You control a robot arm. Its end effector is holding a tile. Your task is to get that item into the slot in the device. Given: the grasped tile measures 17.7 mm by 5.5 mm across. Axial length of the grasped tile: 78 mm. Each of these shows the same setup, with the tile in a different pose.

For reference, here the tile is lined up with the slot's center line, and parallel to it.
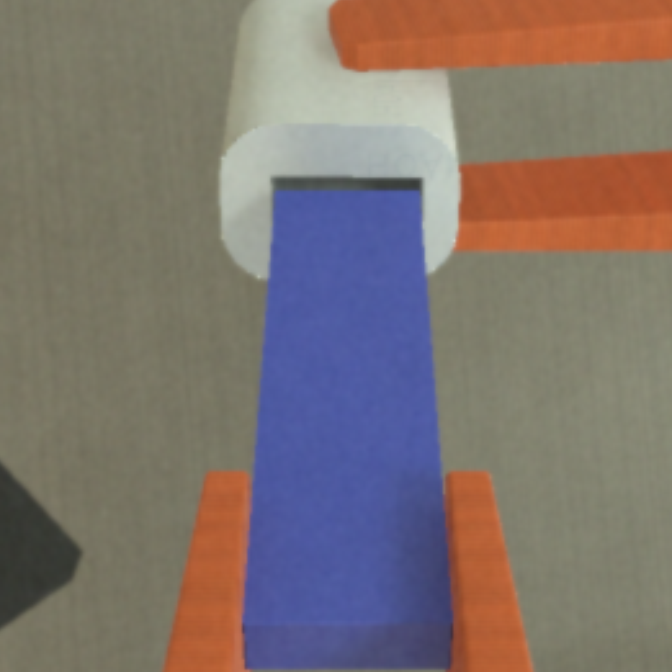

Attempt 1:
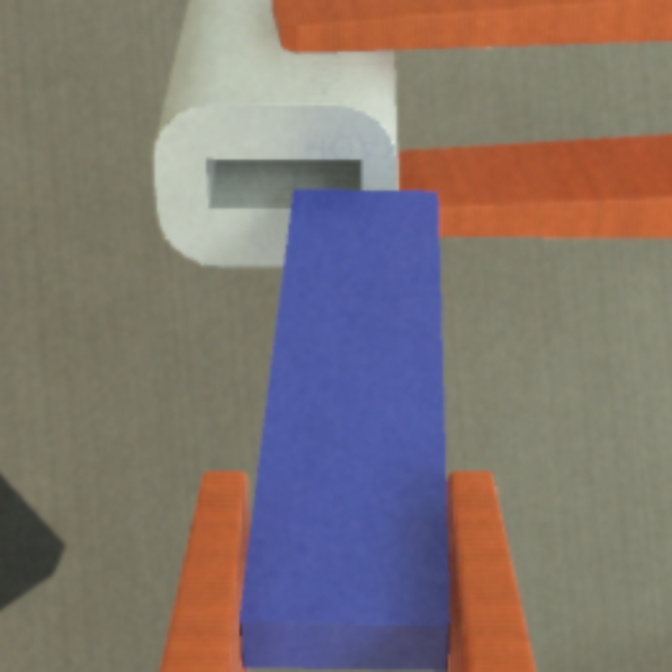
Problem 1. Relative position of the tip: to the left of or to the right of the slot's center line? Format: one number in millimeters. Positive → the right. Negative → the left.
10.1

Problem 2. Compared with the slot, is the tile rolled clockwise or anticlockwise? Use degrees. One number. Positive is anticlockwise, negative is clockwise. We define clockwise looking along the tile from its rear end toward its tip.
0
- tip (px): [365, 209]

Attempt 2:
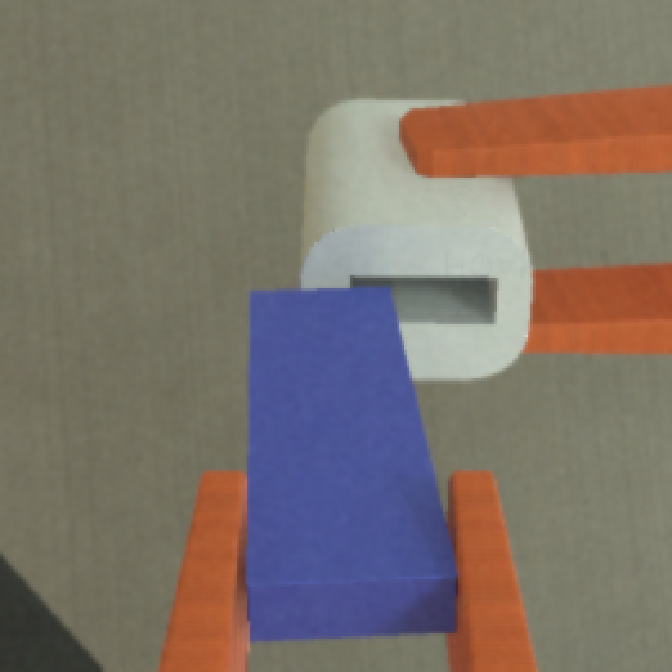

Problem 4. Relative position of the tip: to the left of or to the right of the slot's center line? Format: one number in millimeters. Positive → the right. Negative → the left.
-13.2

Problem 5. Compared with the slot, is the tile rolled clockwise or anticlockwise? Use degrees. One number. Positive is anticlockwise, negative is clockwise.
2

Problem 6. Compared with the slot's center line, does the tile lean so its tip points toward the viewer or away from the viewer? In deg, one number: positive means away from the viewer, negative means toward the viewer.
8
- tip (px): [320, 309]

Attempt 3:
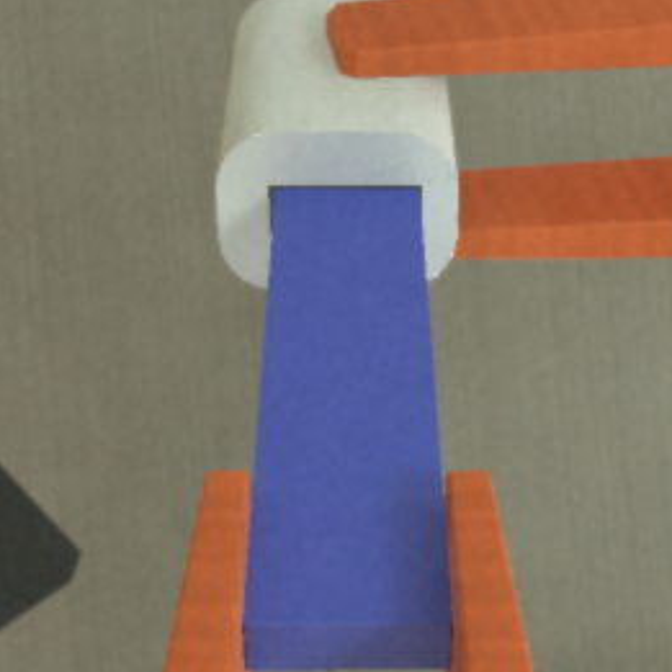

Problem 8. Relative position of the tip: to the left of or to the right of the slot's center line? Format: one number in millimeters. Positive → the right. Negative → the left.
0.3

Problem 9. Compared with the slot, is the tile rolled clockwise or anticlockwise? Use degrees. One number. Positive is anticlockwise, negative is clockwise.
0

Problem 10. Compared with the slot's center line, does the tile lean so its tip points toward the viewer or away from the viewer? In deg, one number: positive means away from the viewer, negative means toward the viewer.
0
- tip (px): [347, 208]
